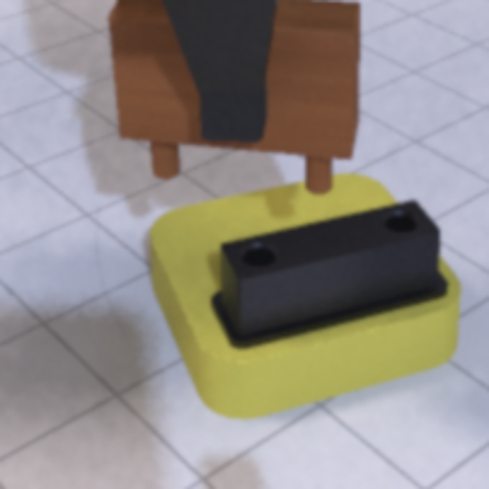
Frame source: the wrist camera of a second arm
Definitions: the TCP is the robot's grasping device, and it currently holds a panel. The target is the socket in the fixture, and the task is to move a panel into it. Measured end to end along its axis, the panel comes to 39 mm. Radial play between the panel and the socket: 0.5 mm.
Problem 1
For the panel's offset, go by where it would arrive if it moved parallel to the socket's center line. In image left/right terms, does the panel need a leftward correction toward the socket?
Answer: No

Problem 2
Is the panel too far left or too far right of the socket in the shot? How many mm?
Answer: Left, 17.2 mm

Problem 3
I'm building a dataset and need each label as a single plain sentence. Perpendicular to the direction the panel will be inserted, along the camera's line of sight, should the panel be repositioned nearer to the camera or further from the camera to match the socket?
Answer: It should be repositioned nearer to the camera.

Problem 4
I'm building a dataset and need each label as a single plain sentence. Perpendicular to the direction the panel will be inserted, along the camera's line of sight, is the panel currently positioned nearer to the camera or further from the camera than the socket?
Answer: It is positioned further from the camera.

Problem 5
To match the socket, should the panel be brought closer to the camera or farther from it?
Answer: Closer

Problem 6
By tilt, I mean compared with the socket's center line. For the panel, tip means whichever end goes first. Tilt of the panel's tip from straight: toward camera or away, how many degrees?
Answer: Away, 8°

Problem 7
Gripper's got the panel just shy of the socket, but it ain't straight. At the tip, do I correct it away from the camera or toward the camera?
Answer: Toward

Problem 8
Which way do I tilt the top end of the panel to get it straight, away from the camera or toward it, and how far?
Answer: Away from the camera, 8 degrees

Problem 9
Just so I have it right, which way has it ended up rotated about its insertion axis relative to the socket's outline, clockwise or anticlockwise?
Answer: Clockwise

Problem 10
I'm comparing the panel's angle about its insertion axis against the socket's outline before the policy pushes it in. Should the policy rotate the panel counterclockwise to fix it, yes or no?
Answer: Yes.

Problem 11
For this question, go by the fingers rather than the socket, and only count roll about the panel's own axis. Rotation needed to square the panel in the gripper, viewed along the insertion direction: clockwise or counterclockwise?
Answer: Counterclockwise

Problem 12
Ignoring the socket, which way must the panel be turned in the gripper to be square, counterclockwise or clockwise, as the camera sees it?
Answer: It must be turned counterclockwise in the gripper.

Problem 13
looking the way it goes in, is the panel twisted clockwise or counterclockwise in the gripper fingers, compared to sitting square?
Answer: clockwise
